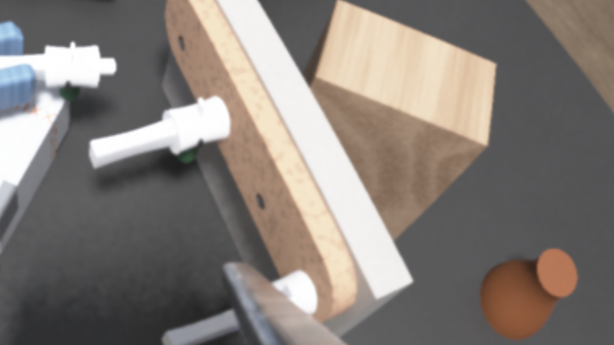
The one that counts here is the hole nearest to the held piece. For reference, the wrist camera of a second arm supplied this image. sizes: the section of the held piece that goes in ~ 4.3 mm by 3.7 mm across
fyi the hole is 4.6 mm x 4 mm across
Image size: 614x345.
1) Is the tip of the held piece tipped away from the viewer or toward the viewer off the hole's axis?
Toward
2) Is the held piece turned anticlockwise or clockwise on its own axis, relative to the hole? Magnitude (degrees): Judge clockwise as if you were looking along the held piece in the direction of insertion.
Can't tell exactly from this view: somewhere between 44° clockwise and 6° anticlockwise. I'd look again from closer, or from another side.
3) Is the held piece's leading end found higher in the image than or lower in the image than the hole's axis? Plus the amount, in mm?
1.7 mm lower
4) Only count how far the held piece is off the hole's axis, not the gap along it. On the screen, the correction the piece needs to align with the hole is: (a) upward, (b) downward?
(a) upward
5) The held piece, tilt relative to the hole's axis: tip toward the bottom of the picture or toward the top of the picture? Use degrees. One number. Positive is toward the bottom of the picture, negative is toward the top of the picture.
14
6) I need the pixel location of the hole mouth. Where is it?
[181, 43]
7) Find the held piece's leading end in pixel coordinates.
[113, 67]
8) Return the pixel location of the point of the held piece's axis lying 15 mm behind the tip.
[60, 67]
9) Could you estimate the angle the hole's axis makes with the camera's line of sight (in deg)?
70
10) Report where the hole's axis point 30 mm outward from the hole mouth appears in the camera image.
[82, 69]
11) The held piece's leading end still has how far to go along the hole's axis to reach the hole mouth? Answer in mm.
20.8 mm
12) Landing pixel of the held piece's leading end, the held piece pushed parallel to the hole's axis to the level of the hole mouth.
[181, 49]
